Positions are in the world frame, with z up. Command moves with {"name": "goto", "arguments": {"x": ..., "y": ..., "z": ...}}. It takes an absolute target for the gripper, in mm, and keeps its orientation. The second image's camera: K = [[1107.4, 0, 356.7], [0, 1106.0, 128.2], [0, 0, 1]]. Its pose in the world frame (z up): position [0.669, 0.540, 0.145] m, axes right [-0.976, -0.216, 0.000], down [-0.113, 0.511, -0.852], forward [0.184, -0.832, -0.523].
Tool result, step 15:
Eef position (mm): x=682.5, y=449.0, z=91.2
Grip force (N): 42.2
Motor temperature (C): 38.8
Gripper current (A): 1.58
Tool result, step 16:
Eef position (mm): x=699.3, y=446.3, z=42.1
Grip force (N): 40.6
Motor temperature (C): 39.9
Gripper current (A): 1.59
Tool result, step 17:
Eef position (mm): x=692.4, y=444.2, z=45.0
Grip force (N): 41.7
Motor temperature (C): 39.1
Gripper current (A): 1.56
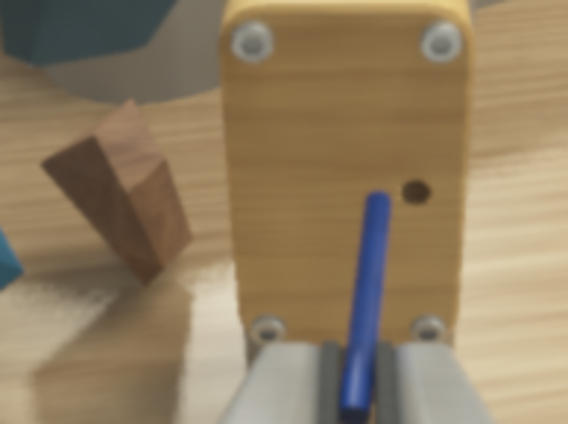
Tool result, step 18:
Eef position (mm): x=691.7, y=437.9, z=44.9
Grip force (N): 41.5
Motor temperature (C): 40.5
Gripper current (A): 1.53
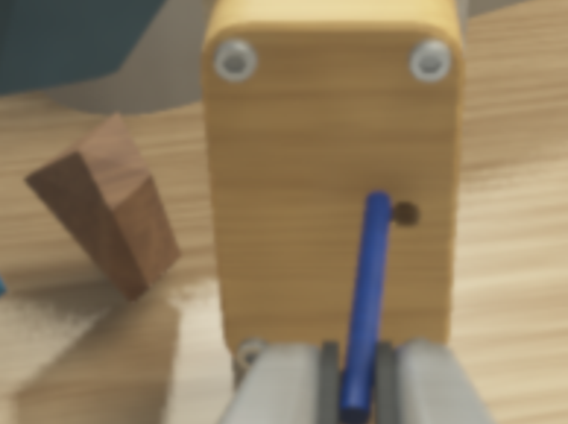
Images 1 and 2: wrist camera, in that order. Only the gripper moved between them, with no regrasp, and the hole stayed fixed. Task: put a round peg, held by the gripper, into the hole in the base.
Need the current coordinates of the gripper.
x=691.7, y=437.9, z=44.9

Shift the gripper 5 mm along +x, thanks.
{"name": "goto", "arguments": {"x": 696.7, "y": 437.9, "z": 44.9}}
